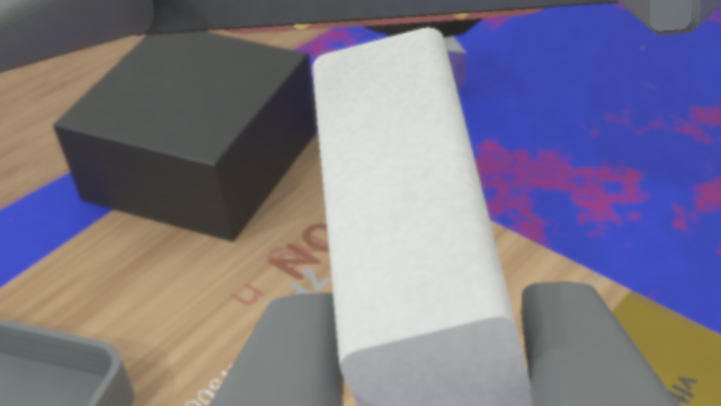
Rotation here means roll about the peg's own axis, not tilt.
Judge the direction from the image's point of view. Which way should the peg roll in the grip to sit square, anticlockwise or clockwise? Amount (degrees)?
Clockwise, 10 degrees

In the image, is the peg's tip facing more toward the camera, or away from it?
Away
